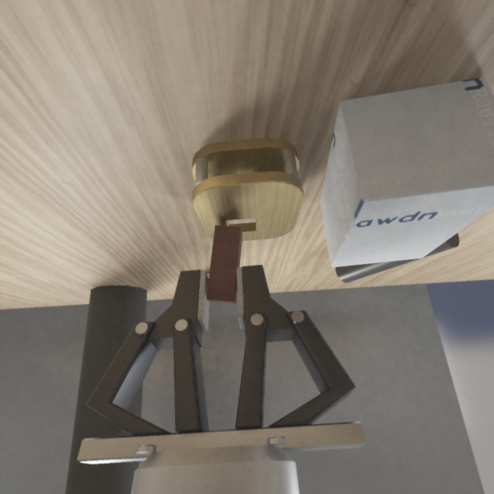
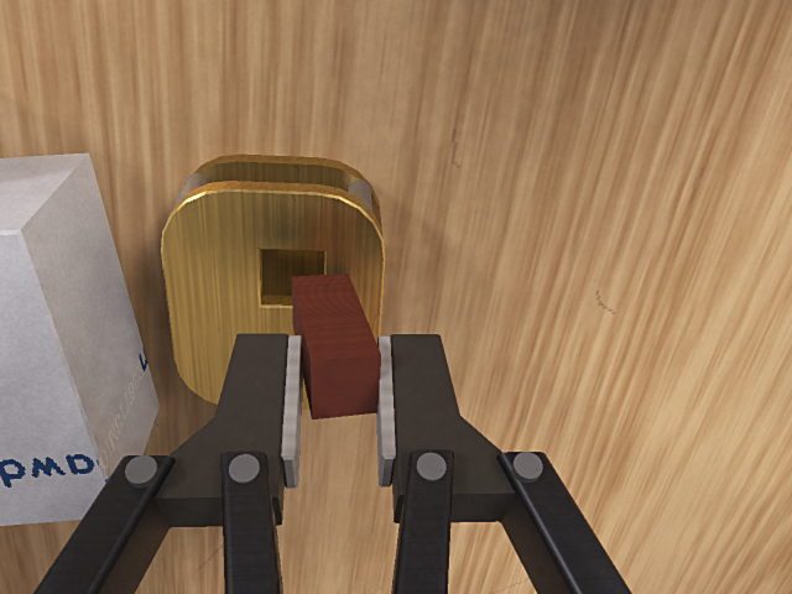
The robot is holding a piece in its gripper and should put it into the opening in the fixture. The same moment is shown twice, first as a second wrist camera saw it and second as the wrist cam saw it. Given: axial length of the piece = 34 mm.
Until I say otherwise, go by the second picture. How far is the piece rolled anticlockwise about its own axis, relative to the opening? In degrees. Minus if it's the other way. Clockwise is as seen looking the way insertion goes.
1
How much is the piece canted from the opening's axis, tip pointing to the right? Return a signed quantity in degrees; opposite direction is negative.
-9
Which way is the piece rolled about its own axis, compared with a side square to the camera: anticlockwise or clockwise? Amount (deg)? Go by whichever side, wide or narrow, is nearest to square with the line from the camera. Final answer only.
14 deg clockwise
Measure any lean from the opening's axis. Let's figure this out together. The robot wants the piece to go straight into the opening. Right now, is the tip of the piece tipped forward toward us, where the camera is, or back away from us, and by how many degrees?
Back away from us, 6 degrees.
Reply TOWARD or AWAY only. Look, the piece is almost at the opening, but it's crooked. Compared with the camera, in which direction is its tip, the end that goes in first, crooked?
AWAY
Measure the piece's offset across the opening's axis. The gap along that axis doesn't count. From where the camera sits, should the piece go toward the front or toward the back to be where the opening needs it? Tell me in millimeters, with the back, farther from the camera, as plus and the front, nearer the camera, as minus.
-2.7 mm
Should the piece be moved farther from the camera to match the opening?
No
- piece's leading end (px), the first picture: [229, 230]
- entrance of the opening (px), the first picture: [242, 225]
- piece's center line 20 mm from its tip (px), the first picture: [225, 271]
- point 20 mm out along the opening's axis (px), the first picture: [244, 265]
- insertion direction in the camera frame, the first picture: [-0.07, -0.94, 0.34]
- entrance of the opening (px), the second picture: [292, 279]
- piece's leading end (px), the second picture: [320, 300]
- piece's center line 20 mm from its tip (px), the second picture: [334, 347]
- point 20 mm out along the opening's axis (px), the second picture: [285, 332]
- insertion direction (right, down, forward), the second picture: [-0.06, -0.52, 0.85]
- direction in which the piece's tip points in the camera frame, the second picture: [-0.22, -0.44, 0.87]
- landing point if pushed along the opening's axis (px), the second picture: [320, 292]
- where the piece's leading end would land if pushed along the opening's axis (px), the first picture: [229, 224]
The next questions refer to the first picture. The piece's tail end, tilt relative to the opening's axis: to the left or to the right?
left
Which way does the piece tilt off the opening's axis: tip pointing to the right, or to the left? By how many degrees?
9 deg right
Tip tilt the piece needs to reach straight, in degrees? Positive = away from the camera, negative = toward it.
+6°
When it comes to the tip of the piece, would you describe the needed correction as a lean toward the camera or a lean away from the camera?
Away
